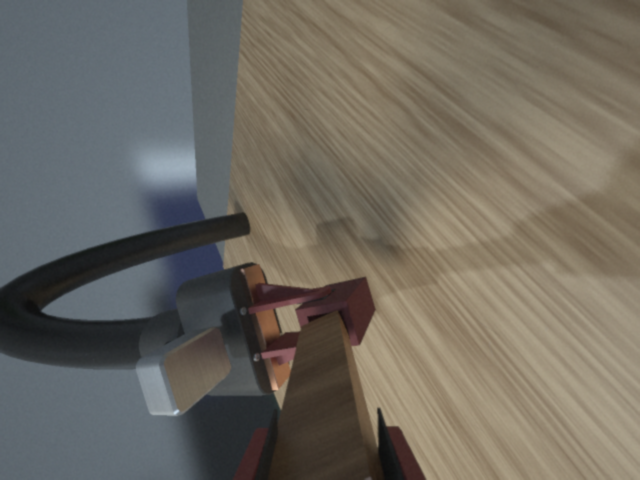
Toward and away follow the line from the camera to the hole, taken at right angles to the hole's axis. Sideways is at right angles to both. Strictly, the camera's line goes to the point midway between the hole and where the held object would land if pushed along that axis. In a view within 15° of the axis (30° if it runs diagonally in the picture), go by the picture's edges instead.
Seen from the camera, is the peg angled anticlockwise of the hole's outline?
Yes
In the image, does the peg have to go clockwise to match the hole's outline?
Yes.
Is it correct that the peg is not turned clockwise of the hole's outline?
Yes
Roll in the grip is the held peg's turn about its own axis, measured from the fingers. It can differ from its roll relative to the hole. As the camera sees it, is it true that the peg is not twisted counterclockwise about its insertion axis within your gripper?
No
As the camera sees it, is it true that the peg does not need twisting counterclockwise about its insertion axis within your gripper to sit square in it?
Yes
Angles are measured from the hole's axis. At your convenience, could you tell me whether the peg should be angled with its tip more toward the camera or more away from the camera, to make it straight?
Toward
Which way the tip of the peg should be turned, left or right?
It should be turned to the right.
